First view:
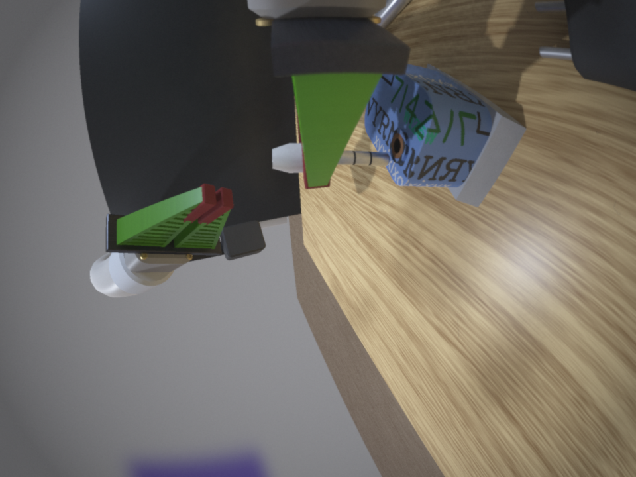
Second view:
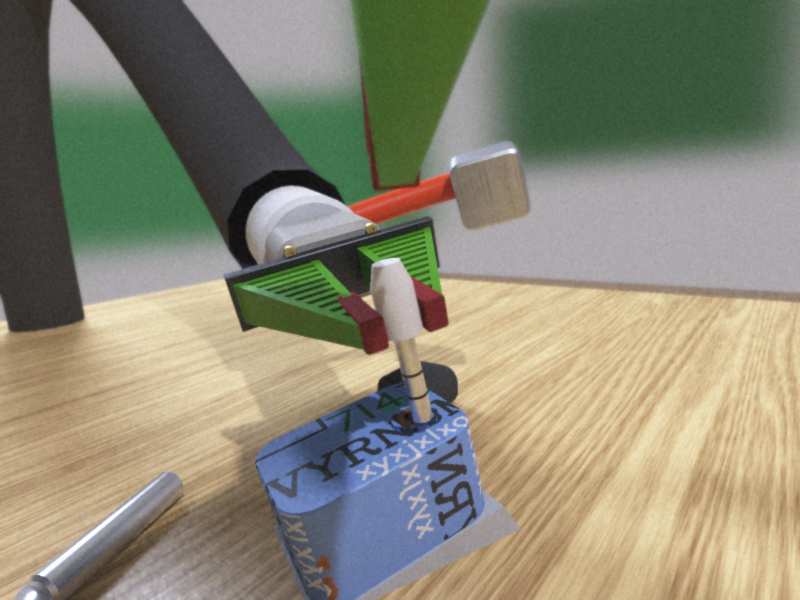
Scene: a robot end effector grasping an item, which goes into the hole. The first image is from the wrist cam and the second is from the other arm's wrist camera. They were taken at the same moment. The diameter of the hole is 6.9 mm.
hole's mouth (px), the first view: [397, 145]
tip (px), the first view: [387, 159]
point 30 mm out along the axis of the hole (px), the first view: [331, 142]
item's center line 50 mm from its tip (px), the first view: [276, 158]
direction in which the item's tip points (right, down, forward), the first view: [0.98, -0.06, 0.17]
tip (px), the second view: [423, 419]
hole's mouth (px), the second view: [414, 415]
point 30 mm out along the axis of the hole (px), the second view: [393, 332]
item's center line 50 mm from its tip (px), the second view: [387, 268]
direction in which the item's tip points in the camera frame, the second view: [0.22, 0.93, 0.29]
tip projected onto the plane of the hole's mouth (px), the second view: [424, 425]
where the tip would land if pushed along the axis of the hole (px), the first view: [391, 159]

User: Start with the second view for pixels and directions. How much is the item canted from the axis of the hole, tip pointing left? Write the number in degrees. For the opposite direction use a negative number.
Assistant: 0.0

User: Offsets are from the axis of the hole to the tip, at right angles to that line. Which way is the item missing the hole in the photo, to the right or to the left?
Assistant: It's missing it to the right.

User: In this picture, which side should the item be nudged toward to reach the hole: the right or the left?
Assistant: It should be nudged toward the left.

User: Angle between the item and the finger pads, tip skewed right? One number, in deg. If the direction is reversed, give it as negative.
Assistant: 0.0

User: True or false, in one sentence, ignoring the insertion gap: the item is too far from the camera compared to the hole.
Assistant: False, it is not too far from the camera.

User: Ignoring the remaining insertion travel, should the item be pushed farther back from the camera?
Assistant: Yes.
